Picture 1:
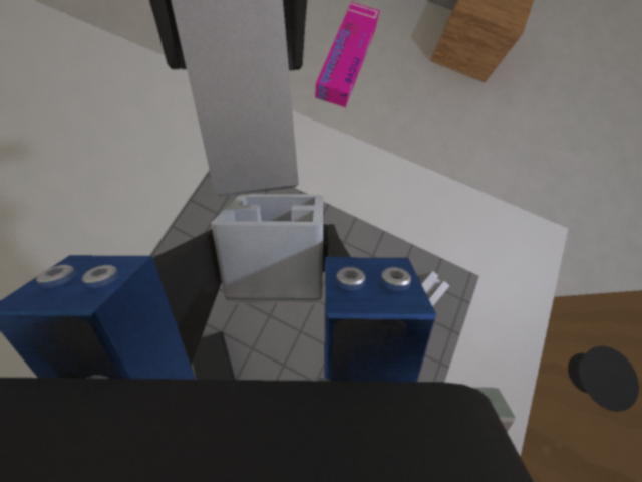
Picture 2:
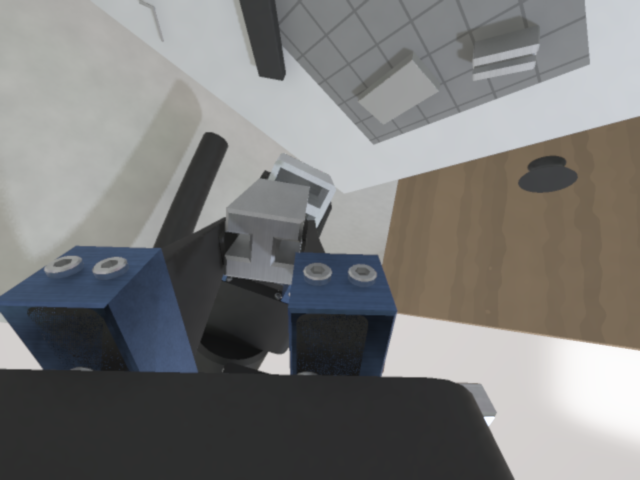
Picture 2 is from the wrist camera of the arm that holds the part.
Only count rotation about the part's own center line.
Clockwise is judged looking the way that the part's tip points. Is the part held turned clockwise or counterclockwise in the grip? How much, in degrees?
Clockwise, 7°

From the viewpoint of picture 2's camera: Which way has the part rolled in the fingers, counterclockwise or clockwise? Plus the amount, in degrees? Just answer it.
Clockwise, 7°

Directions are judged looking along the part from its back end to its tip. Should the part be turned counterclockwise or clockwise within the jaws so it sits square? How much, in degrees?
Counterclockwise, 7°

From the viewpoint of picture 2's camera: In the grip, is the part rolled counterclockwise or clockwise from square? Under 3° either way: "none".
Clockwise

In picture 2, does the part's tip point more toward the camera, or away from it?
Away
